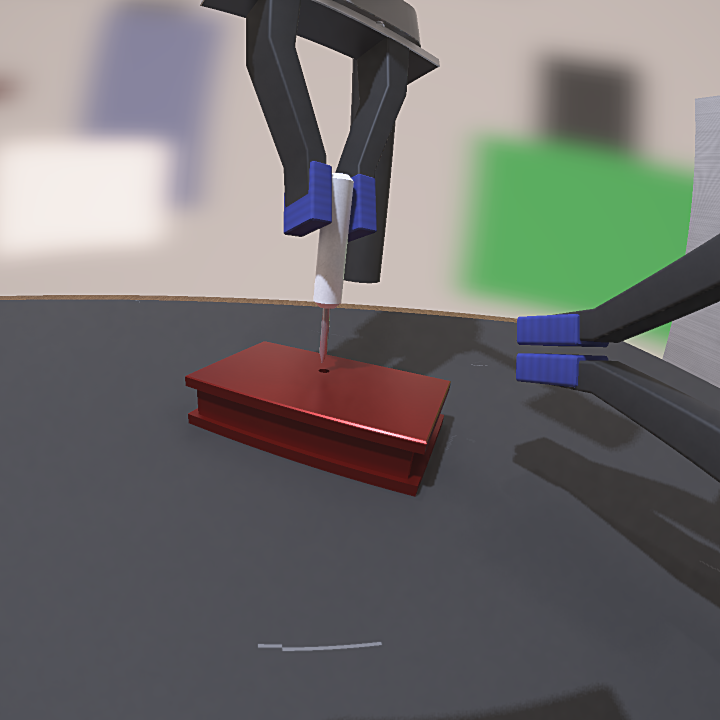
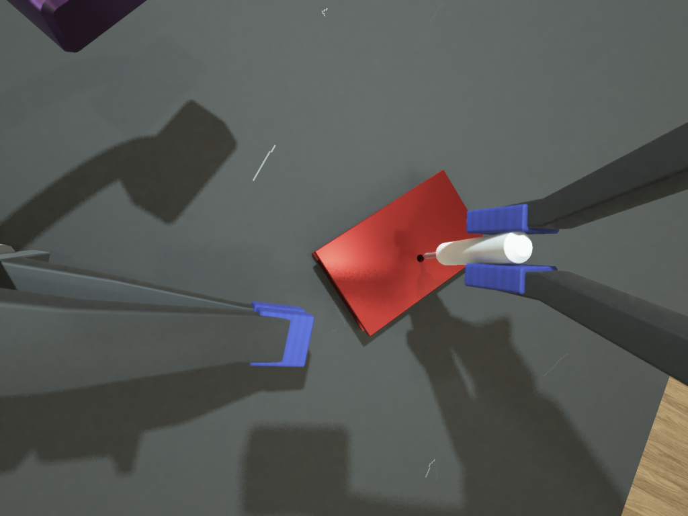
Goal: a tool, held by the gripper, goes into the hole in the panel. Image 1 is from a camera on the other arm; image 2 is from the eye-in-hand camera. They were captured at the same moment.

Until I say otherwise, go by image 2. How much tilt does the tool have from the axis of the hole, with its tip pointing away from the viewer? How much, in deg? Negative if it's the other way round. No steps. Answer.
0
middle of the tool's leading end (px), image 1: [322, 363]
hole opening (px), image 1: [324, 370]
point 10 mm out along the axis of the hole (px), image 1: [326, 344]
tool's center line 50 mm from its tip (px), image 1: [334, 222]
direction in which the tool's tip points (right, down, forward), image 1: [-0.11, 0.94, 0.32]
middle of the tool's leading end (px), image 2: [423, 256]
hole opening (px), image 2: [420, 258]
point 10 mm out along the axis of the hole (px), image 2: [429, 257]
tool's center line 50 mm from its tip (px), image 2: [486, 250]
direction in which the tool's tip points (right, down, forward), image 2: [-0.19, 0.04, 0.98]
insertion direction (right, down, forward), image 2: [-0.19, 0.04, 0.98]
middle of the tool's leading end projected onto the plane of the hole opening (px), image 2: [420, 256]
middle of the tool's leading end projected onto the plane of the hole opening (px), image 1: [321, 371]
